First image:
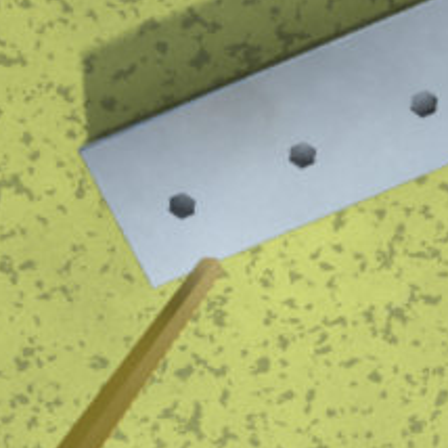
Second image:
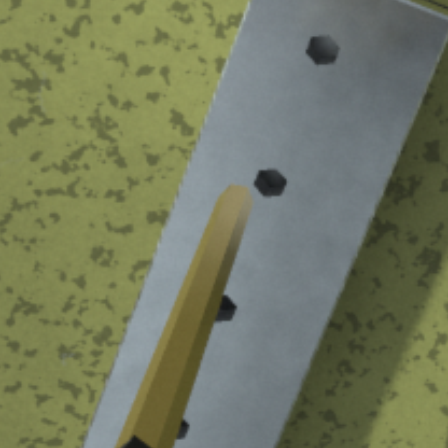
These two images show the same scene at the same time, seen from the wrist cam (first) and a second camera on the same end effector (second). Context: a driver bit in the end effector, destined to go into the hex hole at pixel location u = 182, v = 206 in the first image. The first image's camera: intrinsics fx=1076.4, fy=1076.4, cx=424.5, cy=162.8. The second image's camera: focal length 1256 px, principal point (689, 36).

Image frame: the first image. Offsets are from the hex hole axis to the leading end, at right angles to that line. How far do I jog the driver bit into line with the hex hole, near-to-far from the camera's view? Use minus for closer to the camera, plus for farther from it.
+4.8 mm
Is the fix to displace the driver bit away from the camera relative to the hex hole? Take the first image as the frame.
Yes
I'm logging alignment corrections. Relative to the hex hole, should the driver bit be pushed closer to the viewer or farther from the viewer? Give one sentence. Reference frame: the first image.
It should be pushed farther from the viewer.
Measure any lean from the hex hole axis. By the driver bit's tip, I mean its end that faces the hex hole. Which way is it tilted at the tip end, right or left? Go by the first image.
right
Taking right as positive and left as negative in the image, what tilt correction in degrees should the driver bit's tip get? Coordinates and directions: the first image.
-9°
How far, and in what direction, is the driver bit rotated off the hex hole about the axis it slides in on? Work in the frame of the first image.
22 degrees clockwise
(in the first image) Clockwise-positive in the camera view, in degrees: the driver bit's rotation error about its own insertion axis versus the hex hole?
22°
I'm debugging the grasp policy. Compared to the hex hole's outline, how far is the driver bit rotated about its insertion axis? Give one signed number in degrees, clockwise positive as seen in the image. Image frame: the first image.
22°
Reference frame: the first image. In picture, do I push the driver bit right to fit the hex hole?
No
